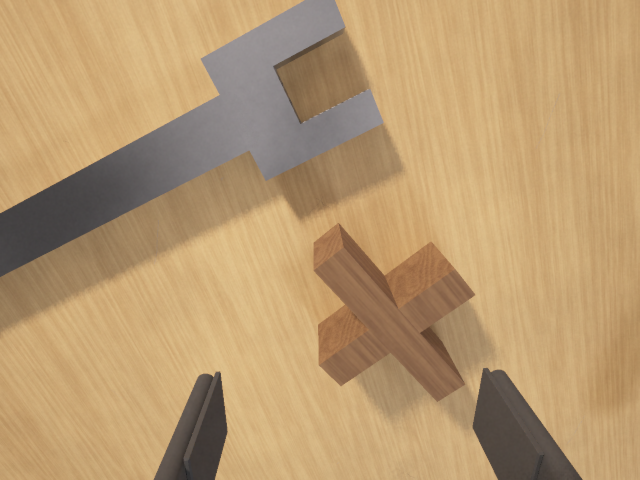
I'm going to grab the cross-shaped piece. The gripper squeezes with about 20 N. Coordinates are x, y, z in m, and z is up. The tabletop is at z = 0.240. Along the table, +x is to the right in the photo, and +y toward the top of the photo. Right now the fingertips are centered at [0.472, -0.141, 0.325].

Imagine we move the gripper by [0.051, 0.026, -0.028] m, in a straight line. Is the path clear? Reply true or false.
true

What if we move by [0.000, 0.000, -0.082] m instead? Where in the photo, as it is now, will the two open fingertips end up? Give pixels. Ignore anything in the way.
[262, 277] and [408, 276]

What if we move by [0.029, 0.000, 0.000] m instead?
[323, 400] and [574, 397]
